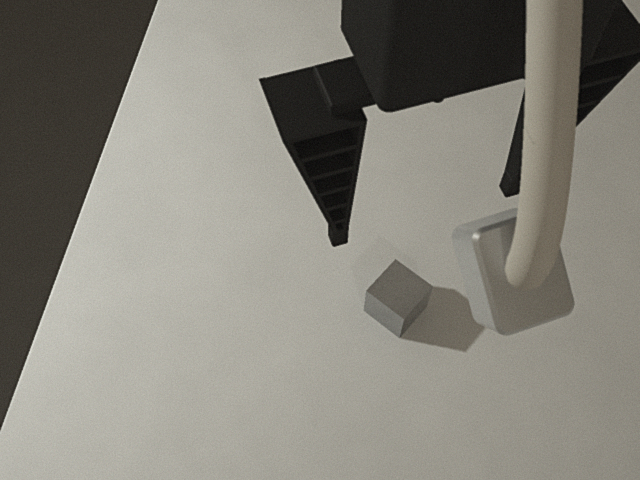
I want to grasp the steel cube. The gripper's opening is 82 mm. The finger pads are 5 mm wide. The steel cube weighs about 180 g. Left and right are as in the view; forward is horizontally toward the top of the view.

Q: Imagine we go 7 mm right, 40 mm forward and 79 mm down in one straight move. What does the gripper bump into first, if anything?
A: Nothing
